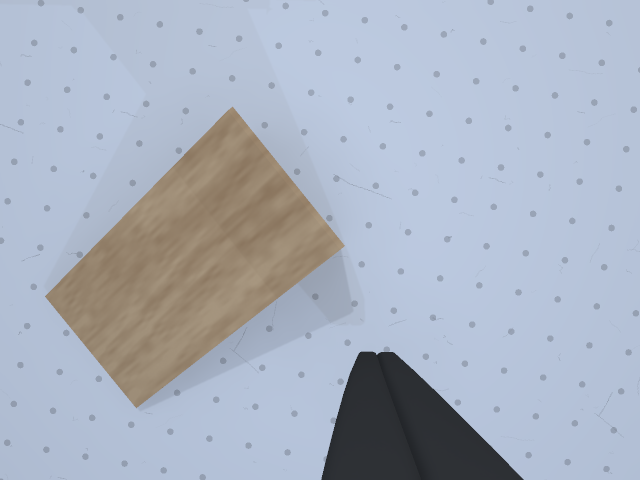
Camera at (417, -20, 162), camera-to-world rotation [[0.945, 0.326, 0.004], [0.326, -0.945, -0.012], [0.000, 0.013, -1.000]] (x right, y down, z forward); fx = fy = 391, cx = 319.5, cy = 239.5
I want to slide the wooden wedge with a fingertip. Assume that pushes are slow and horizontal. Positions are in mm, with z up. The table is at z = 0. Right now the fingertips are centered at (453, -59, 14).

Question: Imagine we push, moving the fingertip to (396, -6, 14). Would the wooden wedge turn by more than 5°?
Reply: Yes.

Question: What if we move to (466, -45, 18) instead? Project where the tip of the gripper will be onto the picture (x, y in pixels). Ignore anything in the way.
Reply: (422, 342)
